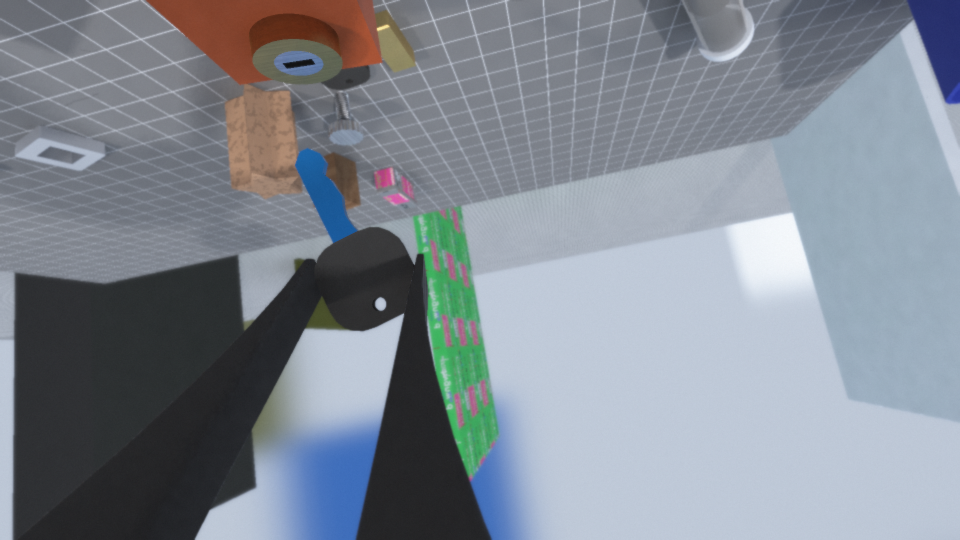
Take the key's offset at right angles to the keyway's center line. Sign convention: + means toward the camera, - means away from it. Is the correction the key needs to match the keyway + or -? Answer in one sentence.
The correction is -.
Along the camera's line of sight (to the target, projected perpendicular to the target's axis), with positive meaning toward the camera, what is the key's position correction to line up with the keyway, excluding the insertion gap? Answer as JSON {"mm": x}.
{"mm": -7.1}
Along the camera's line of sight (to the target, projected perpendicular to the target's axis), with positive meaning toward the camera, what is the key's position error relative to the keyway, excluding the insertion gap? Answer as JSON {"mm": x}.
{"mm": 7.1}
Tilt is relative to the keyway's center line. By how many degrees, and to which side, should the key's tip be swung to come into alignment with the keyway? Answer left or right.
16 degrees, right
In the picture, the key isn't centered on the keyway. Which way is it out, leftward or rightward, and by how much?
Leftward, 2.0 mm
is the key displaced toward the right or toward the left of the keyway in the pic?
toward the left
